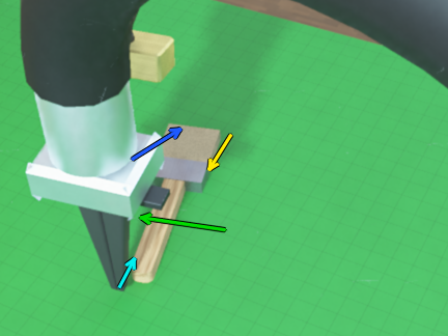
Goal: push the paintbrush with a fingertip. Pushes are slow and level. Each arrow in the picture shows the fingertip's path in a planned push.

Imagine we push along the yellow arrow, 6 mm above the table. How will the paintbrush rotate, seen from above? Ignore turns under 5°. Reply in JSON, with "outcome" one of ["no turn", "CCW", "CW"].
{"outcome": "no turn"}
